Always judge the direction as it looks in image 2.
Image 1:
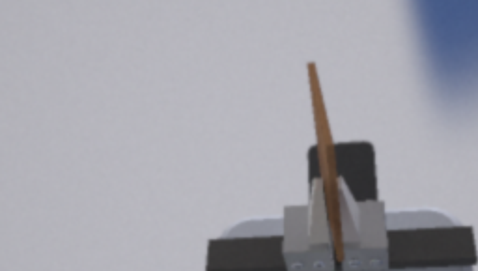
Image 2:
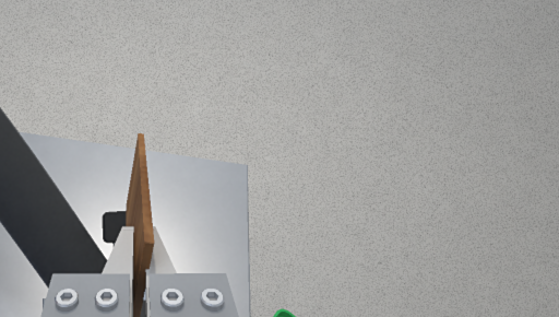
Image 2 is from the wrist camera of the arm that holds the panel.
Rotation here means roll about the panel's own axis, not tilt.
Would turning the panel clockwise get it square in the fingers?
No
